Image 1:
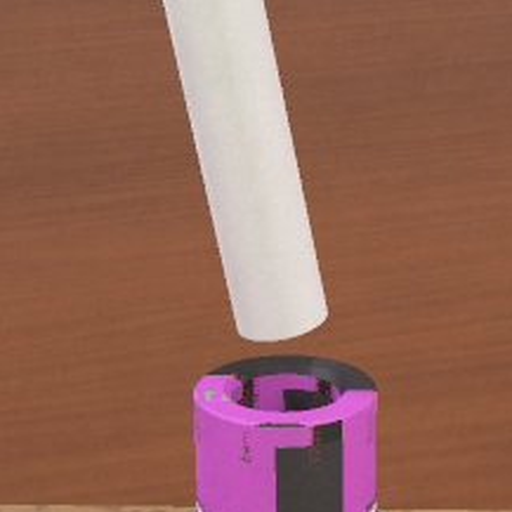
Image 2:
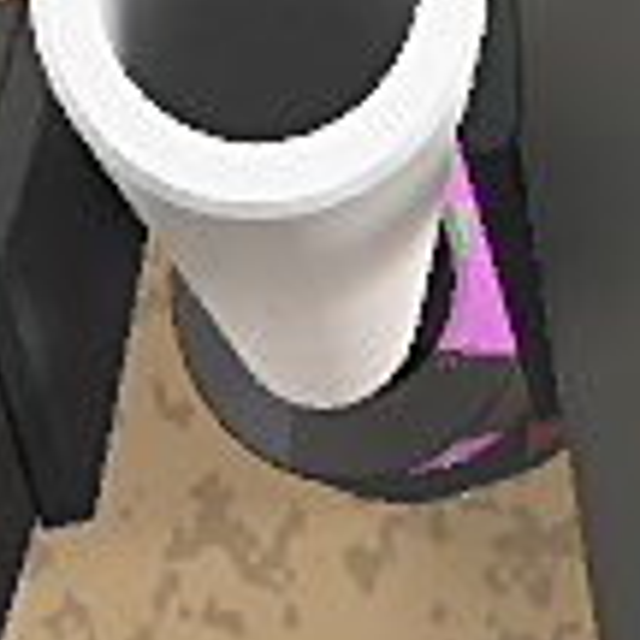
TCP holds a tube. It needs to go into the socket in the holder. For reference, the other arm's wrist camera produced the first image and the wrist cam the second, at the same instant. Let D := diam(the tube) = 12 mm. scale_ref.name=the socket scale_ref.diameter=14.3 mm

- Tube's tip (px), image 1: [282, 320]
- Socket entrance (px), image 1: [285, 387]
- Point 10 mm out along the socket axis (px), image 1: [284, 316]
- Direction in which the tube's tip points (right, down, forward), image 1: [0.19, 0.91, 0.36]
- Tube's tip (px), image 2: [323, 301]
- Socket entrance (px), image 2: [345, 277]
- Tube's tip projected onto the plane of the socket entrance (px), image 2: [349, 302]
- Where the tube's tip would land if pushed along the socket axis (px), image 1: [283, 383]

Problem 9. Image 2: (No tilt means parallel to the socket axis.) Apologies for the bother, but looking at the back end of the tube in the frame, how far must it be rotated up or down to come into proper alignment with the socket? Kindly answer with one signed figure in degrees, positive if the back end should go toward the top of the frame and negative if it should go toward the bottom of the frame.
-3°

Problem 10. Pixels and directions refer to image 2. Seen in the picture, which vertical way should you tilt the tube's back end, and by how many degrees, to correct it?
Down, 3°

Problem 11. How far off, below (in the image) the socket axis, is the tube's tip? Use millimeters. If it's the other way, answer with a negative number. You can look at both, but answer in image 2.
1

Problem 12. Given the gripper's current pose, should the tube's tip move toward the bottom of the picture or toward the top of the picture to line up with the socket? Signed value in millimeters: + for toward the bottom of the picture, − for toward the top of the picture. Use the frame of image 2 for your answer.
-1
